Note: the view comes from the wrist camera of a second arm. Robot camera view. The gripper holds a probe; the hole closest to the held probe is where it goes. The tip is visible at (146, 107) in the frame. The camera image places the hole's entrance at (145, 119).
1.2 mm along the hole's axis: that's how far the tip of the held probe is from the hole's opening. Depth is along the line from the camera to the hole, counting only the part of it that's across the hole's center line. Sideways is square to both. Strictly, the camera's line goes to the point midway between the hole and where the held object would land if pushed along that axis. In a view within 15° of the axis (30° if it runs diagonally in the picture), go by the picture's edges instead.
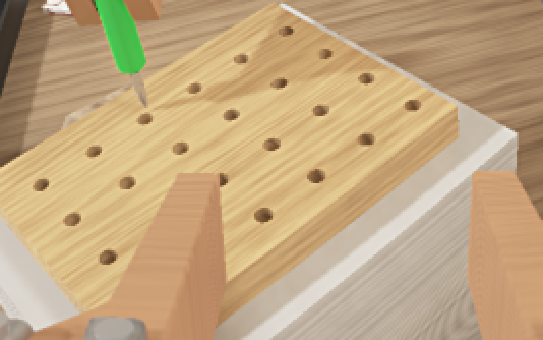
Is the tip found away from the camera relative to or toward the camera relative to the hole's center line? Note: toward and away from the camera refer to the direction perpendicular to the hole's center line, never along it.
Away
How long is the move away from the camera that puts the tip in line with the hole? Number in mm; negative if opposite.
-3.2
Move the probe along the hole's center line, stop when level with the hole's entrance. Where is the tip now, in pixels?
(147, 110)
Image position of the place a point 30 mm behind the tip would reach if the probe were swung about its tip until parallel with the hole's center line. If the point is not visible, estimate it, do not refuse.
(120, 21)
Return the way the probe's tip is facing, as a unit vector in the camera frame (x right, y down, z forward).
[0.09, 0.78, 0.62]
